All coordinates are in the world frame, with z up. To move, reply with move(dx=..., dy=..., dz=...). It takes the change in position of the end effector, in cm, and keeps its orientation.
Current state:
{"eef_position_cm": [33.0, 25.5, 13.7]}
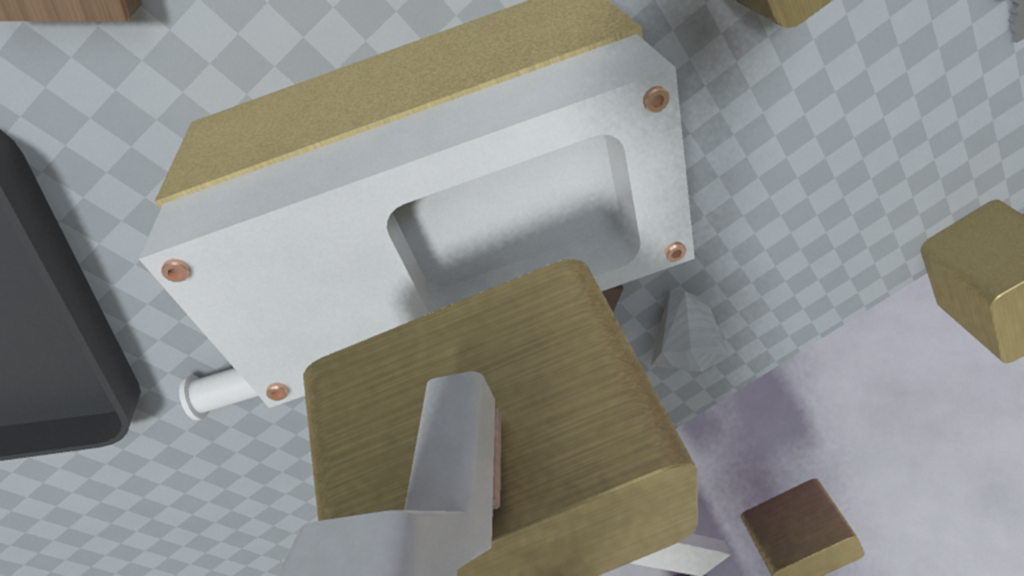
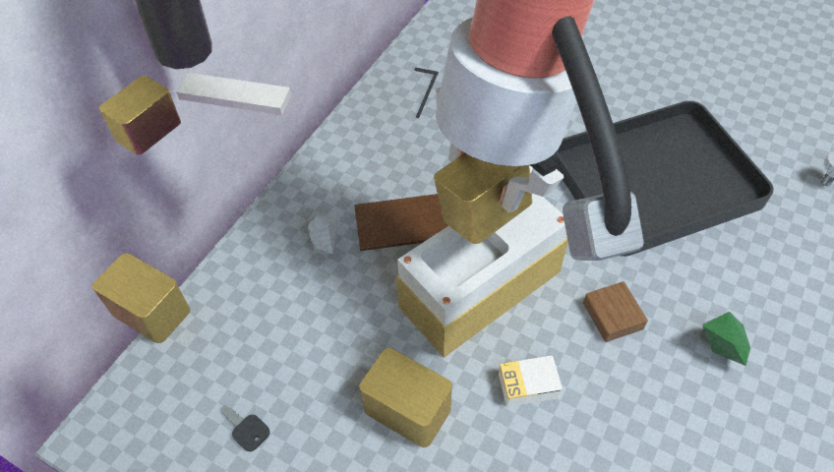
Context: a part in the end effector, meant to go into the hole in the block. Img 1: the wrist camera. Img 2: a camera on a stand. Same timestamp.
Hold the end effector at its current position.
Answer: move(dx=0.0, dy=0.0, dz=0.0)

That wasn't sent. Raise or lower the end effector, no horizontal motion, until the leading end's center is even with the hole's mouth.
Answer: move(dx=0.0, dy=0.0, dz=-3.6)
